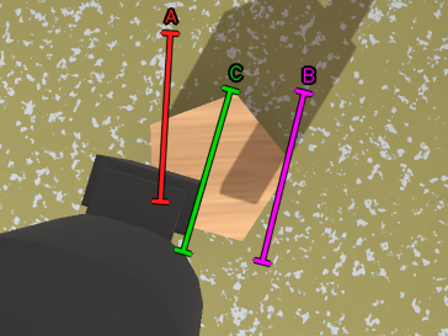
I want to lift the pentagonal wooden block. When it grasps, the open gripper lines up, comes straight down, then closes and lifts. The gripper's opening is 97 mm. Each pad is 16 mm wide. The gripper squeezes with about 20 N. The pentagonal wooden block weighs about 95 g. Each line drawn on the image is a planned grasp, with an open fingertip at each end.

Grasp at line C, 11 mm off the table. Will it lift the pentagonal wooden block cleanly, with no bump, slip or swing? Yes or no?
Yes
